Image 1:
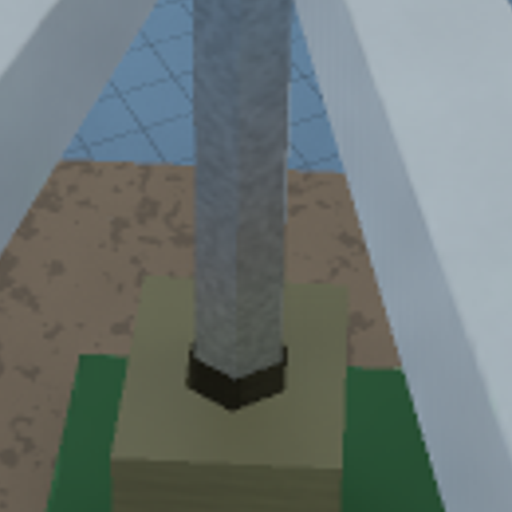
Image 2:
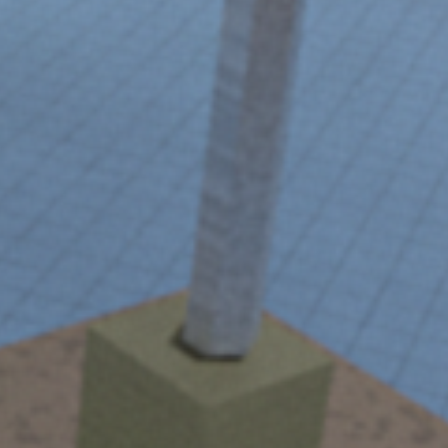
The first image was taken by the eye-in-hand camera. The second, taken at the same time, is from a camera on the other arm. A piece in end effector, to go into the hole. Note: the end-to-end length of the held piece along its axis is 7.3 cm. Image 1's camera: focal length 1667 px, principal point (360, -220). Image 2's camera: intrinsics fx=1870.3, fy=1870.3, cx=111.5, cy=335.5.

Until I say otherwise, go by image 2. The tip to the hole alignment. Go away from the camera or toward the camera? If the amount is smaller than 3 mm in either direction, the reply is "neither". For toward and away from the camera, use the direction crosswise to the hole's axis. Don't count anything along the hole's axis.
neither
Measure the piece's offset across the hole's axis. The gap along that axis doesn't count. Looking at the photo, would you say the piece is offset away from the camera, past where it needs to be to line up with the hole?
No
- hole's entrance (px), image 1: (237, 366)
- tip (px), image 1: (239, 342)
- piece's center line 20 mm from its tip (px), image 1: (241, 184)
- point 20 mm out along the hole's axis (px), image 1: (238, 208)
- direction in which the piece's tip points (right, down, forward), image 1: [-0.04, 0.88, 0.47]
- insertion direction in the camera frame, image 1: [-0.04, 0.88, 0.47]
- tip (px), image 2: (220, 339)
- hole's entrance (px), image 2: (210, 342)
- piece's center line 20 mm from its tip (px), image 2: (240, 189)
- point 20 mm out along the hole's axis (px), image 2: (229, 194)
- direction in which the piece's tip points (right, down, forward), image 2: [-0.09, 0.87, 0.49]
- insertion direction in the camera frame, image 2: [-0.09, 0.87, 0.49]
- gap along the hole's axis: 1.3 mm
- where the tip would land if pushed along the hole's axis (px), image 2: (219, 348)
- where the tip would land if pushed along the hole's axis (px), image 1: (239, 352)
